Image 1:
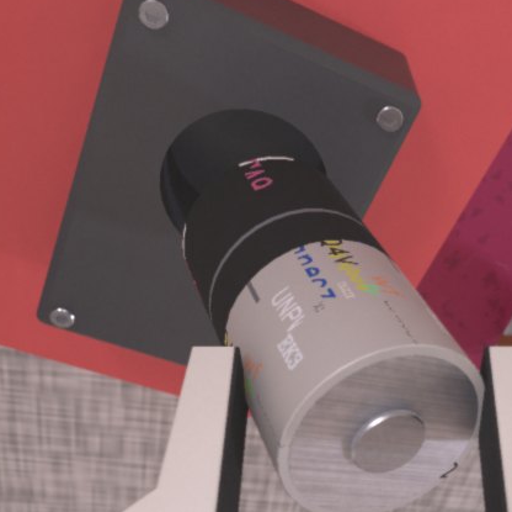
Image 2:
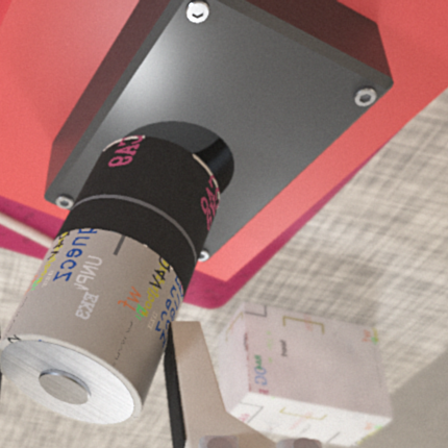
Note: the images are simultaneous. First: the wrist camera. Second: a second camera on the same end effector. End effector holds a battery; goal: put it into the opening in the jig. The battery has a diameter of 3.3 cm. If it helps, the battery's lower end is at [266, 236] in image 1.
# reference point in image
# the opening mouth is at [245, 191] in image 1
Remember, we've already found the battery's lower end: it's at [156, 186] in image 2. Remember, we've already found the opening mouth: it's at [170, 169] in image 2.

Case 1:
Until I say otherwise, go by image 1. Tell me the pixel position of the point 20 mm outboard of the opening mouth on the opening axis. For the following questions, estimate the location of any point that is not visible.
[243, 242]
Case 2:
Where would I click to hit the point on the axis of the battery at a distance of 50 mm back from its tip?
[359, 393]
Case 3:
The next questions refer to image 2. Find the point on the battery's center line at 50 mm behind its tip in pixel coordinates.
[85, 342]
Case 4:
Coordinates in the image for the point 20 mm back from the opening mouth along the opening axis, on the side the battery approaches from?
[169, 225]
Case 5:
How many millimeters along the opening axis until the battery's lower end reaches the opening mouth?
10.8 mm
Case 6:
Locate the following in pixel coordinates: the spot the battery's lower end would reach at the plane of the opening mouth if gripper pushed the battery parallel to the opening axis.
[157, 157]
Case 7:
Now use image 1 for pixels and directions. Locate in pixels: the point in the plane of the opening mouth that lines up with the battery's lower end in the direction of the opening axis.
[266, 209]
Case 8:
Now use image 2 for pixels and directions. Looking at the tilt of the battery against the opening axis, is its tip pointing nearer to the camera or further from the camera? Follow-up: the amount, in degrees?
further, 1 degree
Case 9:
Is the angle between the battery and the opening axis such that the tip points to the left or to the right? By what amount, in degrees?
right, 17 degrees
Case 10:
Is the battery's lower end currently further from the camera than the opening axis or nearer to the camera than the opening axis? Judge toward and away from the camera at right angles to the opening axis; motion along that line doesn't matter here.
nearer
